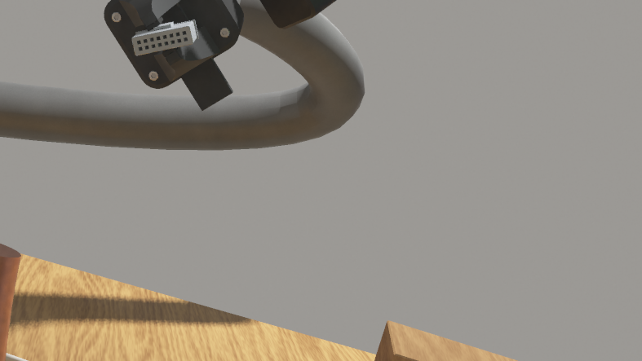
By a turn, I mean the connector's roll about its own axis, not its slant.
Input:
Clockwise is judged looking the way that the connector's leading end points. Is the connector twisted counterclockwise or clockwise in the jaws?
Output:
counterclockwise
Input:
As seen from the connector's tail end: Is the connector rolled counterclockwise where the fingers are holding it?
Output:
yes
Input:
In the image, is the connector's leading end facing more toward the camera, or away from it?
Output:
toward
